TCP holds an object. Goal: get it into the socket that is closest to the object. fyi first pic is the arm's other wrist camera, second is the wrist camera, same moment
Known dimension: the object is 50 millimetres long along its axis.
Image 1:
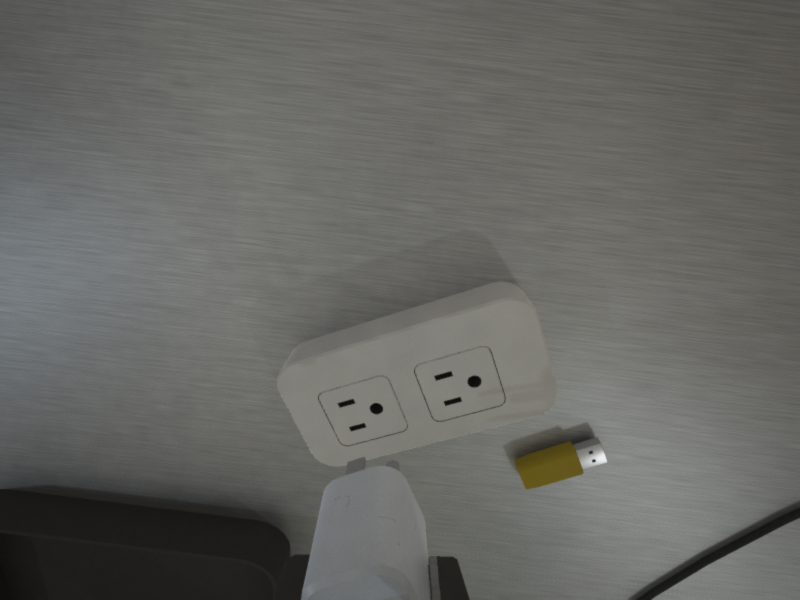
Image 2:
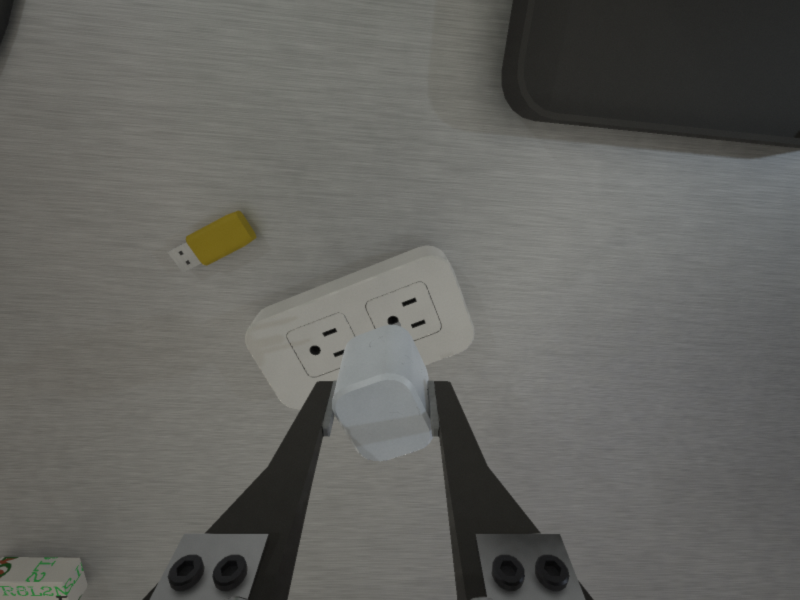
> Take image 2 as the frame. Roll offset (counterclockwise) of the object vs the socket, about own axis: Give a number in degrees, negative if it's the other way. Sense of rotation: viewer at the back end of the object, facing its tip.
+1

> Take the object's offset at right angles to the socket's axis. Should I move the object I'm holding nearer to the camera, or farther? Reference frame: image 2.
I should move it farther.

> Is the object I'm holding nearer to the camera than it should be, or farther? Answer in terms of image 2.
It's nearer than it should be.

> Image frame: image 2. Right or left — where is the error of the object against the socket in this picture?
Left

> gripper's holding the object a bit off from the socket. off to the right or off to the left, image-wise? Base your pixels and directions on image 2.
to the left

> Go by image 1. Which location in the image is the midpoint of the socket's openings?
(363, 412)

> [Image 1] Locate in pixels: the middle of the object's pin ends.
(377, 469)

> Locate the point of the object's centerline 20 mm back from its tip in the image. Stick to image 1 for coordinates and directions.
(374, 516)

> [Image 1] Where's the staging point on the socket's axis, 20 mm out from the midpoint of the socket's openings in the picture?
(356, 445)

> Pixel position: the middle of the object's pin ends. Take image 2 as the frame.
(388, 341)

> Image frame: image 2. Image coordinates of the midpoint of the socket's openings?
(404, 316)

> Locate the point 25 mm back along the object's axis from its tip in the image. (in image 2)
(386, 375)

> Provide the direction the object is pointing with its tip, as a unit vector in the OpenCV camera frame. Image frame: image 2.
[0.00, -0.40, 0.92]

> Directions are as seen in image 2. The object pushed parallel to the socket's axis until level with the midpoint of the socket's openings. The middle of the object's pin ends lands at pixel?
(386, 313)

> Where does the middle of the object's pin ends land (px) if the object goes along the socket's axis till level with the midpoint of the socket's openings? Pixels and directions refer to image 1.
(383, 417)
